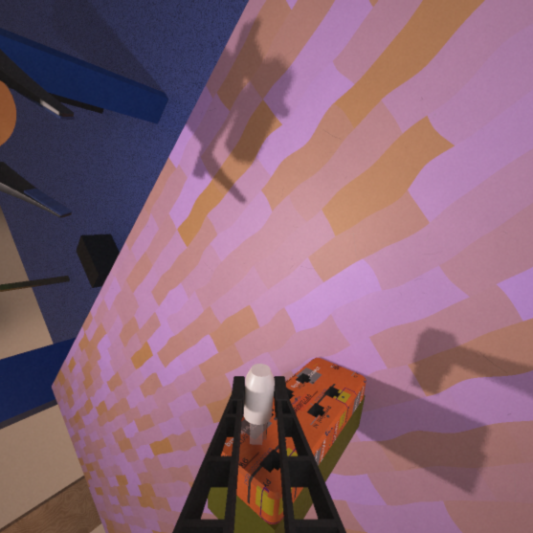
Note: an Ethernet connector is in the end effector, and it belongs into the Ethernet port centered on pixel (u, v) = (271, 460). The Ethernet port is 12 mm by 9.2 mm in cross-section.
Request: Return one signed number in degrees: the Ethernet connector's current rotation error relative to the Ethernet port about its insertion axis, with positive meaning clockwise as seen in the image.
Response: -39

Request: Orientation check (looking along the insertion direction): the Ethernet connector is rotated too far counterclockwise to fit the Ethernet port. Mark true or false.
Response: True

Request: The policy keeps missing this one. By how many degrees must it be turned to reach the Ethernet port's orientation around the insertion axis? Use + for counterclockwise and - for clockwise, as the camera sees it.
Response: -39°

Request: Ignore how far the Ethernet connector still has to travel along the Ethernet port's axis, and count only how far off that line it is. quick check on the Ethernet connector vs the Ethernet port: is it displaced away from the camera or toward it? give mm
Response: away from the camera, 8.6 mm

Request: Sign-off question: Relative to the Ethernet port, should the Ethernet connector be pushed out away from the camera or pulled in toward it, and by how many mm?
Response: In toward the camera, 8.6 mm

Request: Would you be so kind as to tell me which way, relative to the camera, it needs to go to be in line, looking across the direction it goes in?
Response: Toward the camera

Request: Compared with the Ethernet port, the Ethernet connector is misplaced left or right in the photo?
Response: Left

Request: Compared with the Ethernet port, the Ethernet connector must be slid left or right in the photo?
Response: Right

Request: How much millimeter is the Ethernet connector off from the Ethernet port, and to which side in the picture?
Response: 9.2 mm to the left
